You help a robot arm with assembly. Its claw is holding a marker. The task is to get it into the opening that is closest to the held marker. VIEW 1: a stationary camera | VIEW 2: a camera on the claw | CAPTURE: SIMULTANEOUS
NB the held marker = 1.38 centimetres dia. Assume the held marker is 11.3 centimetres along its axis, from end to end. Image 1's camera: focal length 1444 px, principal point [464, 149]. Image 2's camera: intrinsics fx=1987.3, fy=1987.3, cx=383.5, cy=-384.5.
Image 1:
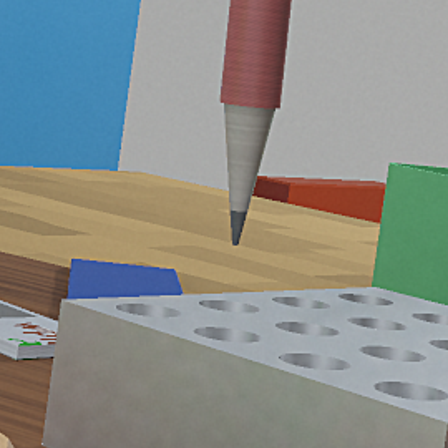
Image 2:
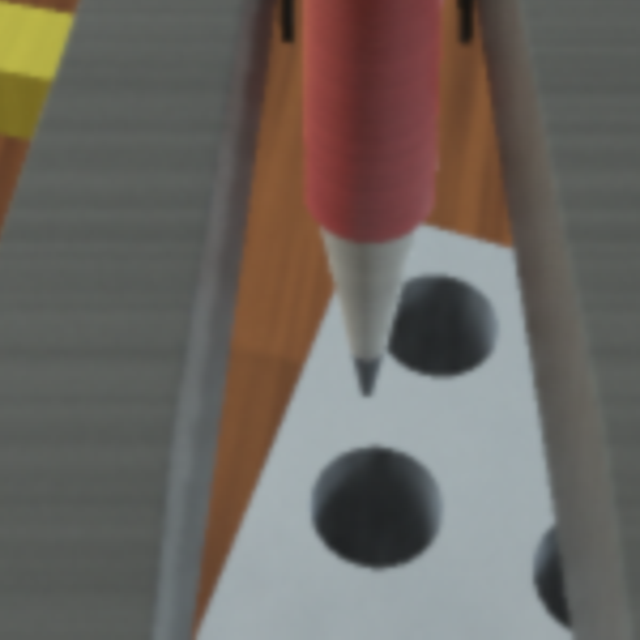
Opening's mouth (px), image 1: [228, 334]
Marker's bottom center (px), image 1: [235, 245]
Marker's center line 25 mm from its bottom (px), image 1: [246, 137]
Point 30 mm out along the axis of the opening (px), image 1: [246, 207]
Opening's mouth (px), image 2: [376, 506]
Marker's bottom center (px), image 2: [366, 391]
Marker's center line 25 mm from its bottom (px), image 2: [369, 240]
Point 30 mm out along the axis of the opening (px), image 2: [390, 343]
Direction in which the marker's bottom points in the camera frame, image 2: [-0.01, 0.85, 0.52]
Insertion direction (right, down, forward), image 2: [-0.05, 0.84, 0.54]
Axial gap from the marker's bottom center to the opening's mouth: 21 mm
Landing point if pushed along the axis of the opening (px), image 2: [358, 503]
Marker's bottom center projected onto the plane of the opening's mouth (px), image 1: [222, 335]
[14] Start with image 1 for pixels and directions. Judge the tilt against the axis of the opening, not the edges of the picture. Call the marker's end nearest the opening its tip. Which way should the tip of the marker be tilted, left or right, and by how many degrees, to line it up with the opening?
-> Left, 2 degrees
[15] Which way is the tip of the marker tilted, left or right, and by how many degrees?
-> Right, 2 degrees
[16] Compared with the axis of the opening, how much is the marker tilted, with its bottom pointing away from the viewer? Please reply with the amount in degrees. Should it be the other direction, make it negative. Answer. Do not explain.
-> 2
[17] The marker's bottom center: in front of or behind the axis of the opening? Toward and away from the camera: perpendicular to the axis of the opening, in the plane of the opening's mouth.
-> In front
